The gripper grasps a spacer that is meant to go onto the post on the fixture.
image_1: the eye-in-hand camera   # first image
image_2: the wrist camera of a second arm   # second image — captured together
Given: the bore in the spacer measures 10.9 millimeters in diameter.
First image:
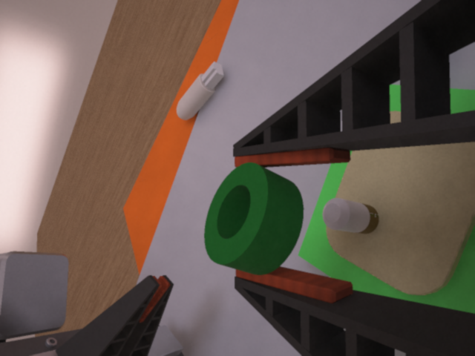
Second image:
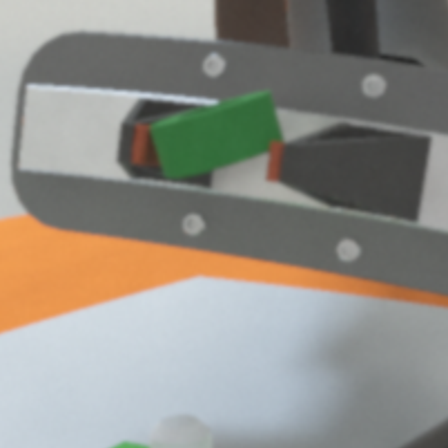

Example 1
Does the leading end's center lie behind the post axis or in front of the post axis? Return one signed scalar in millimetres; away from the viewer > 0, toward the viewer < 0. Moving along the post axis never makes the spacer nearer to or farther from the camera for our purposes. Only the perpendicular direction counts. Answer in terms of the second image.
12

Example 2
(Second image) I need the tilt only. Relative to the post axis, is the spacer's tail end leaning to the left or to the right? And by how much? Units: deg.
left, 13 degrees

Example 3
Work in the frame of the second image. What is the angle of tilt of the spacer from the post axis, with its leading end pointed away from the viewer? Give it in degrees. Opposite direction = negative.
2

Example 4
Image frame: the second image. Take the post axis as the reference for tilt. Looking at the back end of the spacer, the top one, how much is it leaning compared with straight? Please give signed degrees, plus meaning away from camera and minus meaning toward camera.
-2°

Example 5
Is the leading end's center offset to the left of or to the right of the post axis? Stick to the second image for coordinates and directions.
right

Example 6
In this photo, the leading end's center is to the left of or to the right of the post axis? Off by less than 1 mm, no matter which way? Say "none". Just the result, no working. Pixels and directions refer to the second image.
right
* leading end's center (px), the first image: (268, 225)
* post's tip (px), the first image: (331, 213)
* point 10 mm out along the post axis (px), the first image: (311, 209)
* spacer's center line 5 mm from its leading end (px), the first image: (249, 217)
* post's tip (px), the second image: (178, 420)
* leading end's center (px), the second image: (225, 159)
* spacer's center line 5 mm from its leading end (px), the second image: (216, 131)
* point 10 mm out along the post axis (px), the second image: (173, 362)
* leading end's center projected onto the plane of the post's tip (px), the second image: (240, 394)
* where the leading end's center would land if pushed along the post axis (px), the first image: (373, 238)

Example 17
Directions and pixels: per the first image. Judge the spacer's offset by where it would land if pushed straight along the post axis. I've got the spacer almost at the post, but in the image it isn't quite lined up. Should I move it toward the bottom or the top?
top

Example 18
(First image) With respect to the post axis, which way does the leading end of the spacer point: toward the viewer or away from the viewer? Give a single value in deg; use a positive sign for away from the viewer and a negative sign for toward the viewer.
-7

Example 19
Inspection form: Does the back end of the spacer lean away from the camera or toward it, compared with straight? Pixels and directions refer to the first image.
The back end leans 7° away from the camera.
